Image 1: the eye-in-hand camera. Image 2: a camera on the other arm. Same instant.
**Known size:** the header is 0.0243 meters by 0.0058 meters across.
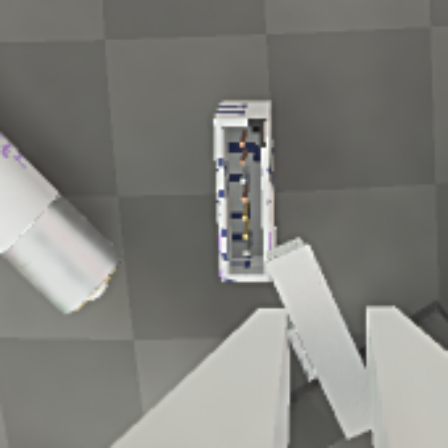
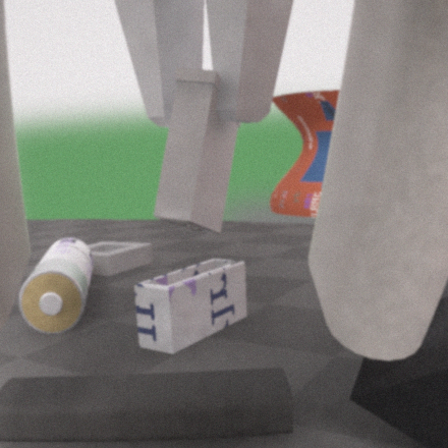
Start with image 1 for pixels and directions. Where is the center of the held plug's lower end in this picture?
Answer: (314, 317)
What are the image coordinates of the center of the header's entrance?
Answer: (243, 202)
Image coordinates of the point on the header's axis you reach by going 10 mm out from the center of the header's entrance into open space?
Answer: (238, 223)
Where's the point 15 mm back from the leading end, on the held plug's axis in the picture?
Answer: (323, 333)
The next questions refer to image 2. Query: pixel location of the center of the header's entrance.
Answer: (193, 271)
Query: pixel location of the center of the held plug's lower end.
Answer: (190, 227)
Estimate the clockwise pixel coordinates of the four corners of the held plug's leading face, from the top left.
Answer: (153, 217), (189, 223), (219, 234), (191, 230)
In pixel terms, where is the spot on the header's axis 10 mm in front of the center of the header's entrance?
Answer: (190, 222)
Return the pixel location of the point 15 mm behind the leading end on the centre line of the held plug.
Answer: (205, 139)
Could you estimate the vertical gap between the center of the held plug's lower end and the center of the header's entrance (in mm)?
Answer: 11.3 mm
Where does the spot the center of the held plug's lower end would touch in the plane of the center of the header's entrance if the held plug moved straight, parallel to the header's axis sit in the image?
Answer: (194, 293)
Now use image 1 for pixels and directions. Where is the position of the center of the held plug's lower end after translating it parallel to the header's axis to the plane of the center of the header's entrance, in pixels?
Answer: (314, 289)
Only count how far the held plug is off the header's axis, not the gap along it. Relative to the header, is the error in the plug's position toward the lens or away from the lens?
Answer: Away from the lens
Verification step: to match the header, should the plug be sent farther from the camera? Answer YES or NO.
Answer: NO
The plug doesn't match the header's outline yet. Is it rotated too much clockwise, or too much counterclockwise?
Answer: It's rotated too much counterclockwise.
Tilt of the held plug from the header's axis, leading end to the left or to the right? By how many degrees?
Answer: Left, 3 degrees
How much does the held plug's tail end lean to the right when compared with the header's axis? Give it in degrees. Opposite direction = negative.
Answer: 3
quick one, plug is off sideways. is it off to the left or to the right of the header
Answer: to the right
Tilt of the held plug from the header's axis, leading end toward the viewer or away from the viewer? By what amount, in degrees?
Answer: Away, 16 degrees
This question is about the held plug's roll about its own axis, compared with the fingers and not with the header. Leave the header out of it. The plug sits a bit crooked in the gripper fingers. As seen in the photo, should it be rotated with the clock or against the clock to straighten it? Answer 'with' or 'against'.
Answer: with
